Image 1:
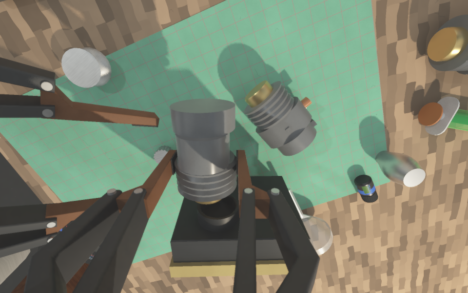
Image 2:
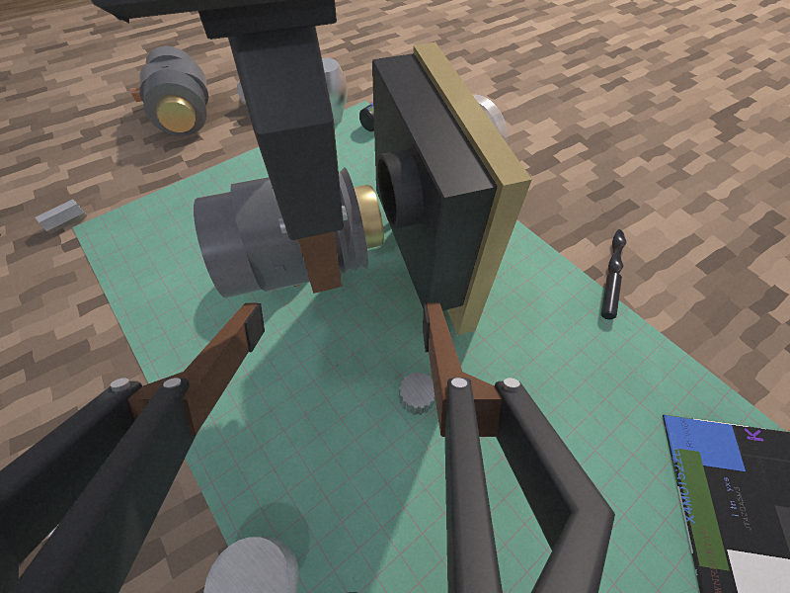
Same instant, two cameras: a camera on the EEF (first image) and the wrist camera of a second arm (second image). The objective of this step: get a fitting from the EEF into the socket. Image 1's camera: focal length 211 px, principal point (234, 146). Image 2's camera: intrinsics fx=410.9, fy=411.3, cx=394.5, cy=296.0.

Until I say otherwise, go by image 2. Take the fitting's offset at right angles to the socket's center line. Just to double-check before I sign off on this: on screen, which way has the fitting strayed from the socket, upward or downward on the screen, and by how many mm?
Downward, 10 mm

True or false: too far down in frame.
True

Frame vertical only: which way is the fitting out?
Toward the bottom

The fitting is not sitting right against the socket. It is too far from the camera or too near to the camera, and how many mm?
Too near to the camera, by 3 mm.
